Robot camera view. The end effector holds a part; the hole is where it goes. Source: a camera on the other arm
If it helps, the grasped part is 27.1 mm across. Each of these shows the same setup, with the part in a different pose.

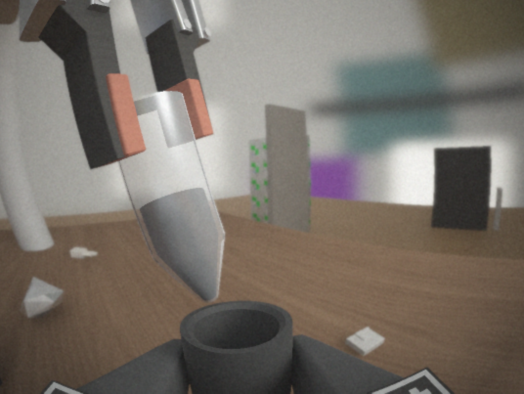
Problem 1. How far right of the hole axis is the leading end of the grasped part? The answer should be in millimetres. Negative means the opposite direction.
-8.4
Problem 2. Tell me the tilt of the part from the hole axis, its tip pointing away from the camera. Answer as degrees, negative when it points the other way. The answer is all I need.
+13
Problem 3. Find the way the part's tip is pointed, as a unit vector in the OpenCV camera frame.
[0.28, 0.96, 0.09]
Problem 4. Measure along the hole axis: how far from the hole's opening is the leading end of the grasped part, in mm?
3.6 mm

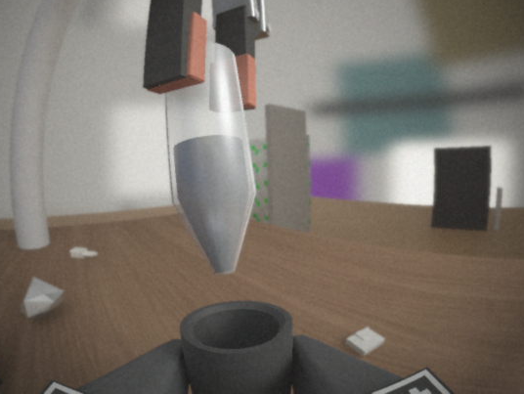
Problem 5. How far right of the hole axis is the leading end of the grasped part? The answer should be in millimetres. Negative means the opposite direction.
-2.6
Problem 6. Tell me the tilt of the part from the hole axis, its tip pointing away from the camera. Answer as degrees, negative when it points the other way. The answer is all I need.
-3
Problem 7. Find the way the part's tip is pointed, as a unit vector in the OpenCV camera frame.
[0.13, 0.97, -0.20]
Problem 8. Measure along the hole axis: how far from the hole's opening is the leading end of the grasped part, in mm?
18.3 mm

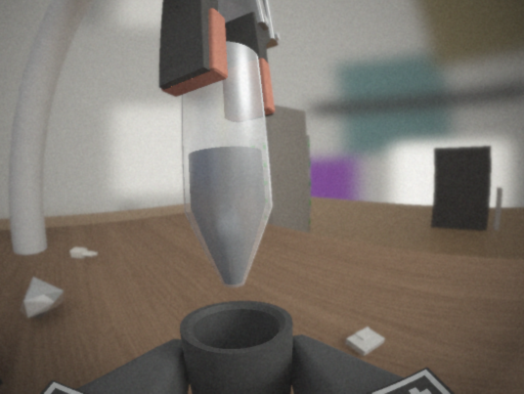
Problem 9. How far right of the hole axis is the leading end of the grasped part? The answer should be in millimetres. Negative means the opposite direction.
+0.2
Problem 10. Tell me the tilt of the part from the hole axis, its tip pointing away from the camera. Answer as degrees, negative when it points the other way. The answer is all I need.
0
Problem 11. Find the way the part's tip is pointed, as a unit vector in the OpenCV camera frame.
[0.06, 0.99, -0.16]
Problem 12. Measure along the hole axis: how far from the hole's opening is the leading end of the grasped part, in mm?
14.5 mm

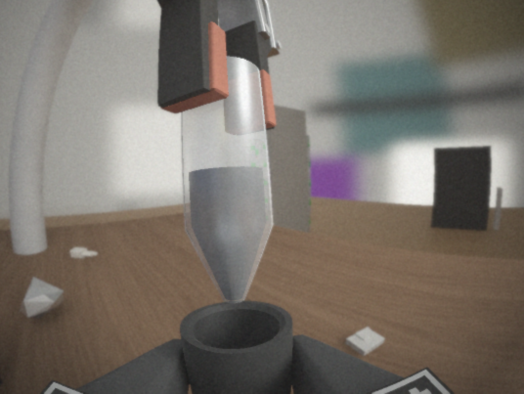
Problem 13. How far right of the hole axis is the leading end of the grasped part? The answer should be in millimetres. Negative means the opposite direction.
0.0
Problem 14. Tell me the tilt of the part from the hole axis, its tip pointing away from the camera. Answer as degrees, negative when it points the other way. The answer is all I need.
0
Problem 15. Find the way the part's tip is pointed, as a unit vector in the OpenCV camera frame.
[0.06, 0.99, -0.16]
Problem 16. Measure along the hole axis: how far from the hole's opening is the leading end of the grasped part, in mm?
9.0 mm

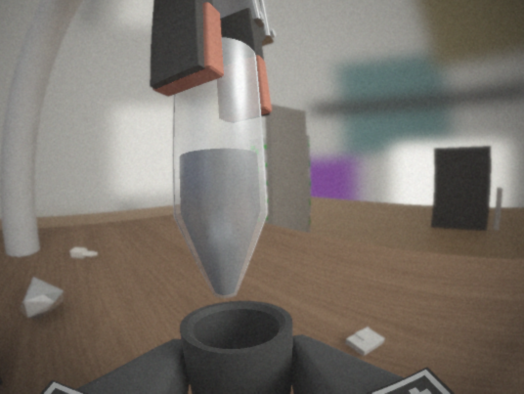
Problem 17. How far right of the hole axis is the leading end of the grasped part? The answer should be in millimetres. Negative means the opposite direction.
-2.7
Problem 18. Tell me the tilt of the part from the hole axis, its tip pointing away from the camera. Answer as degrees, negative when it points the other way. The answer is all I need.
-1
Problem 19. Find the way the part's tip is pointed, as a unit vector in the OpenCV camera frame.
[0.05, 0.98, -0.17]
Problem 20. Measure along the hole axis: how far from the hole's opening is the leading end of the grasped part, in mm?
13.1 mm

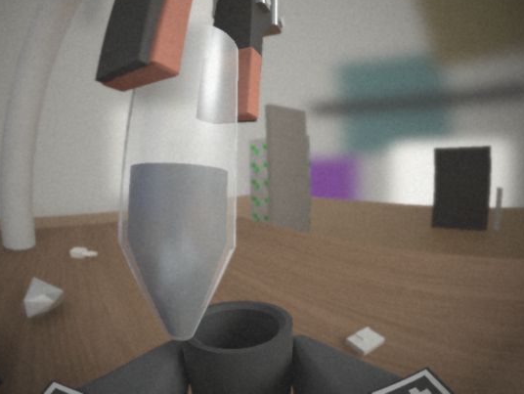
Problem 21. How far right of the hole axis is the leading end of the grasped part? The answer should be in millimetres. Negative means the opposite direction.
-16.3
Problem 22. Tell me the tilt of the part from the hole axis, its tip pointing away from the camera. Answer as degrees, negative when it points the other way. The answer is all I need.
-1
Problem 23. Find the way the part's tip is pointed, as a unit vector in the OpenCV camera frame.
[-0.01, 0.98, -0.19]
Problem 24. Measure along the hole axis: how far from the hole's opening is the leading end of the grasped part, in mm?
7.9 mm

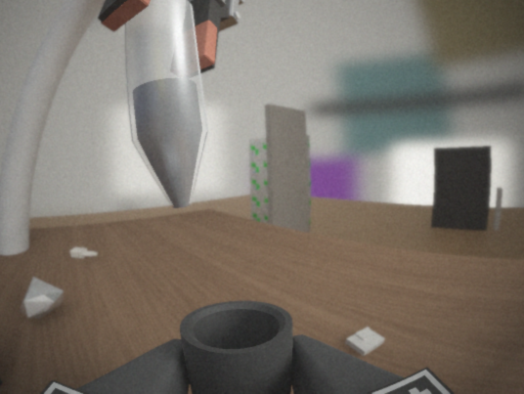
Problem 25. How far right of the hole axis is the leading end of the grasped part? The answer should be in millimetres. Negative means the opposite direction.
-15.1
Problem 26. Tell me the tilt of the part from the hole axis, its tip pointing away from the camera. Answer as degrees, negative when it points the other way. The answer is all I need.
+10
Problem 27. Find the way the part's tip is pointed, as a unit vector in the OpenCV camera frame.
[0.15, 0.99, 0.02]
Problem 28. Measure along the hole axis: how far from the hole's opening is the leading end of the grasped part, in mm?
40.3 mm

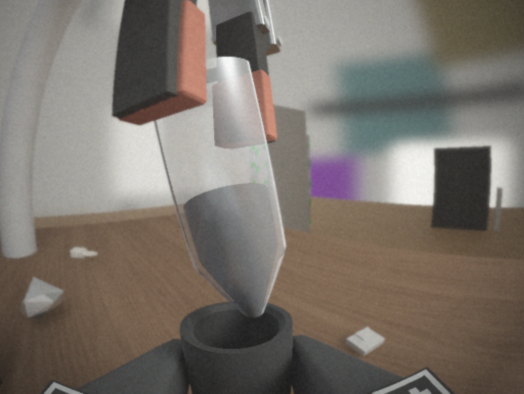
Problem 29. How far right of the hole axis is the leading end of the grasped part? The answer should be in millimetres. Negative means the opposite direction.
+6.2
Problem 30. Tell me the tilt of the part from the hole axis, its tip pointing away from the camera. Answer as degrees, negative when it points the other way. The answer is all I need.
+16
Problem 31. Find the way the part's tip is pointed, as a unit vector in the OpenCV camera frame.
[0.21, 0.97, 0.13]
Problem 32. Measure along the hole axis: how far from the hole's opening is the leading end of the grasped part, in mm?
3.4 mm
